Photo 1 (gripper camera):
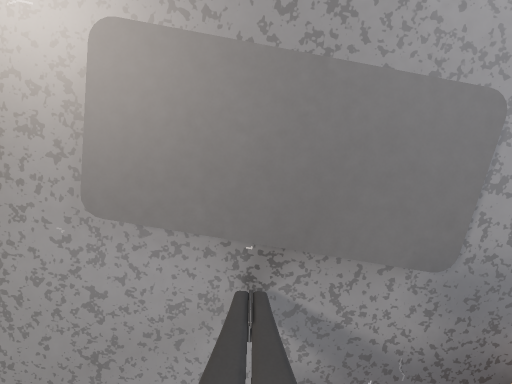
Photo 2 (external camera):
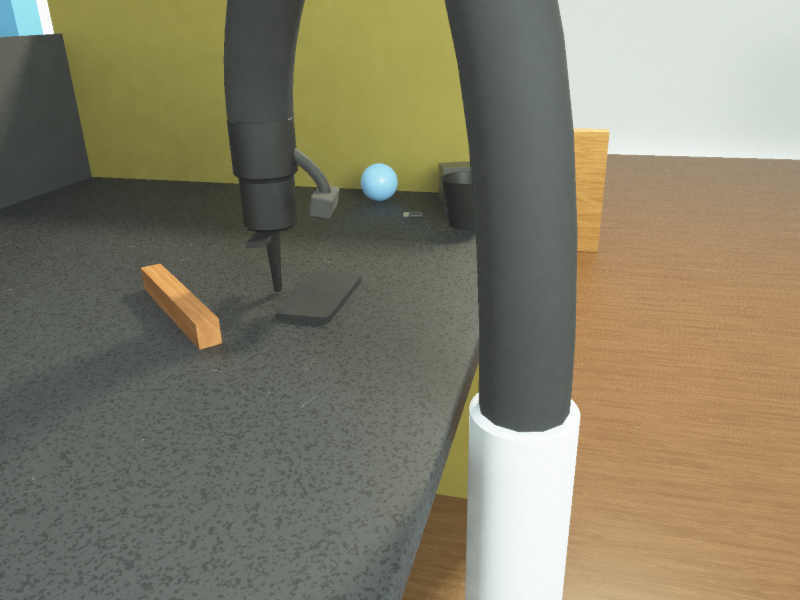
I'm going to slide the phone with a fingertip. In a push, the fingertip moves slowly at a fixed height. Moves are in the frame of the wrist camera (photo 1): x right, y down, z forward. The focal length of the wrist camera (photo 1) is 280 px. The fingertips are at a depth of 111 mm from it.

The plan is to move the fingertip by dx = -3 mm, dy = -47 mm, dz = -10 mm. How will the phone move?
It slides, and turns clockwise by about 15° (seen from above).
